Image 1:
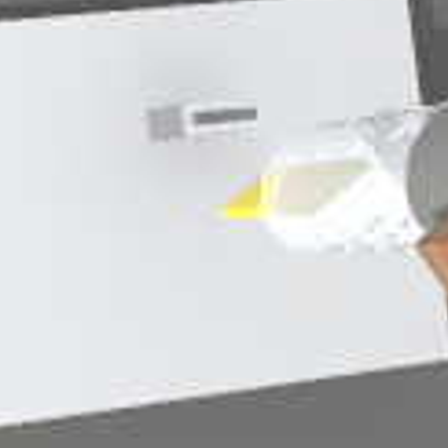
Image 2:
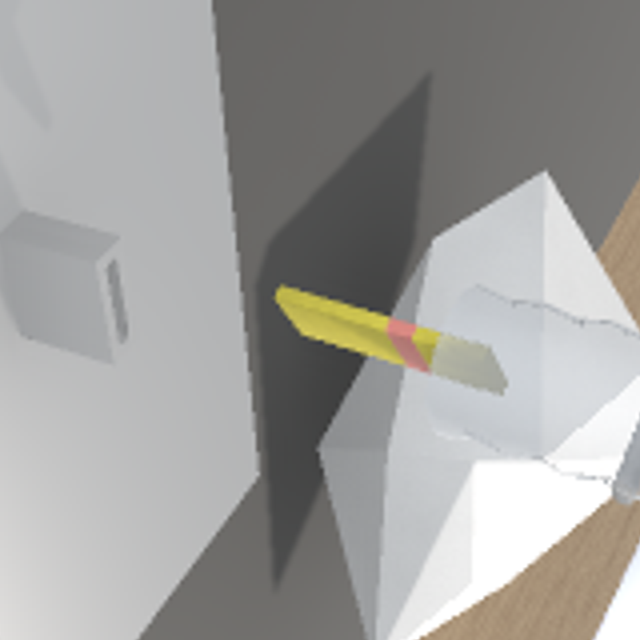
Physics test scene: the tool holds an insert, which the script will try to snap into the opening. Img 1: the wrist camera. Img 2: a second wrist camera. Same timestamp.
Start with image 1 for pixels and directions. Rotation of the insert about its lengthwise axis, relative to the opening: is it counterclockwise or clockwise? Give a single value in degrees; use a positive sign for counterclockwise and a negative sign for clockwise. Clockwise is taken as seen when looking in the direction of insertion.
30

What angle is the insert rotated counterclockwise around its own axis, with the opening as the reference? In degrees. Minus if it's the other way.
30

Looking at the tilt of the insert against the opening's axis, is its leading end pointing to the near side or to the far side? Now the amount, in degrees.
0°

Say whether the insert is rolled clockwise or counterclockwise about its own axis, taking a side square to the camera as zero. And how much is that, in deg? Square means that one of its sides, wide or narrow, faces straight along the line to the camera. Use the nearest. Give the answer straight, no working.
Counterclockwise, 31°

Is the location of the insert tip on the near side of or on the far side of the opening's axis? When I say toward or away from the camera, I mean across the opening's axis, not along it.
Near side

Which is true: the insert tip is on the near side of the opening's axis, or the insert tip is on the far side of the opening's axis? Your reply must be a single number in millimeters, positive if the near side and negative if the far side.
4
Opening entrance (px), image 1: (225, 116)
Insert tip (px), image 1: (247, 194)
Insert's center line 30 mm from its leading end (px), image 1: (401, 179)
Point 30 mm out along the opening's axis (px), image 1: (361, 95)
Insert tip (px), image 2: (291, 310)
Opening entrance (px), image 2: (118, 302)
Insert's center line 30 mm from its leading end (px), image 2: (621, 409)
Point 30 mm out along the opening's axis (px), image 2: (441, 396)
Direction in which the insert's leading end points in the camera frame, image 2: [-0.83, -0.31, 0.47]
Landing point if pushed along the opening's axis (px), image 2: (179, 279)
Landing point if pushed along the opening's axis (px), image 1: (202, 195)

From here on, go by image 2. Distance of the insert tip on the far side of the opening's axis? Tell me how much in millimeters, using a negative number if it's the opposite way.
10

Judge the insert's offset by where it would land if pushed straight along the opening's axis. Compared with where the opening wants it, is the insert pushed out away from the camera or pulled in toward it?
Pushed out

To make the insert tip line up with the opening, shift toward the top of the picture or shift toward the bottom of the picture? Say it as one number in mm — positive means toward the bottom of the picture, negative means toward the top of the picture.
3

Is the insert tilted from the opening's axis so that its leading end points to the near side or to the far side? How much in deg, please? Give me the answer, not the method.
Far side, 1°
